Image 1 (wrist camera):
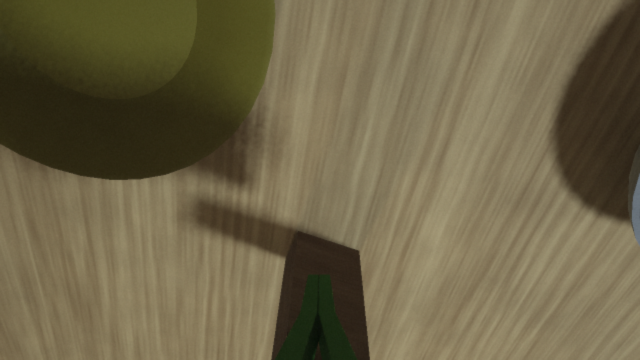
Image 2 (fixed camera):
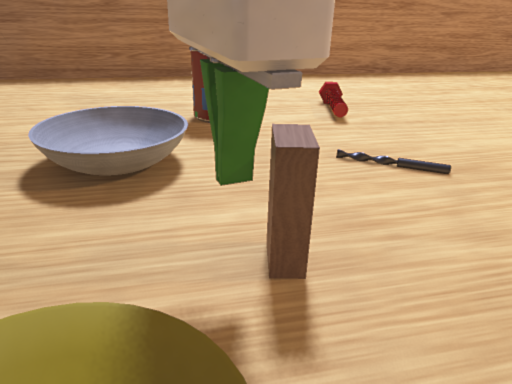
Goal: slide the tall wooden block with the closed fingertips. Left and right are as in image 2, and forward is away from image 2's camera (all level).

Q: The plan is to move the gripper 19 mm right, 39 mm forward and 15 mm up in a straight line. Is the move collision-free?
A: No.
